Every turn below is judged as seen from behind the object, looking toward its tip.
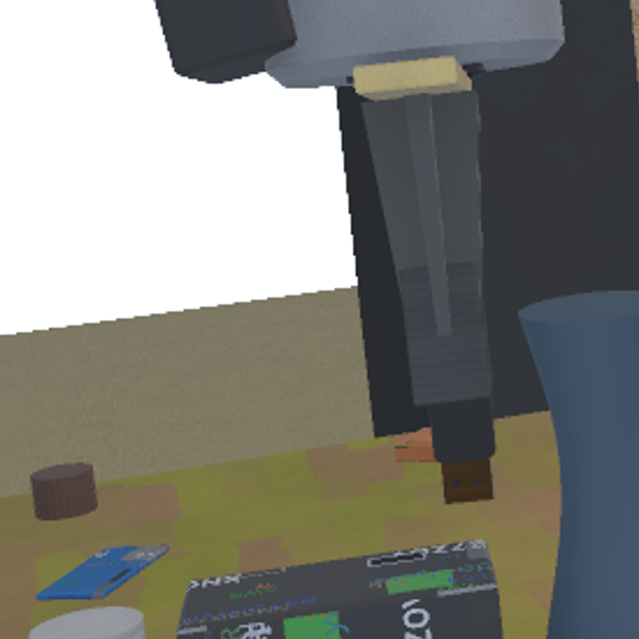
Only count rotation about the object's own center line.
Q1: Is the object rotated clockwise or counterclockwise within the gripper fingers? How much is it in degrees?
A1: 1 degree clockwise
